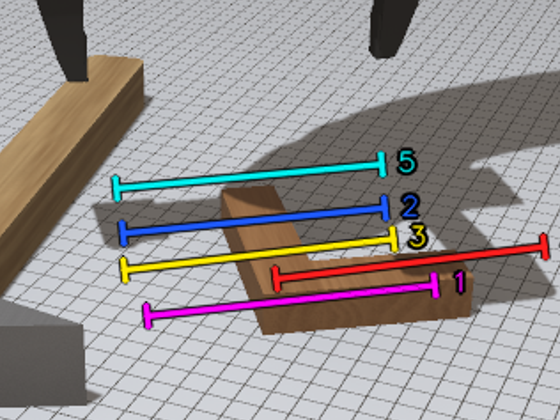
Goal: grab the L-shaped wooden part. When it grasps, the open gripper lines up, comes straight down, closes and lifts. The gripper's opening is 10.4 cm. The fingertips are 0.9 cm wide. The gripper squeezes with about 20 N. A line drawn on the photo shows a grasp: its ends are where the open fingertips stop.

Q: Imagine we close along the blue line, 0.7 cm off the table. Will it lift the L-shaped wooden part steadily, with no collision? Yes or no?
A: Yes
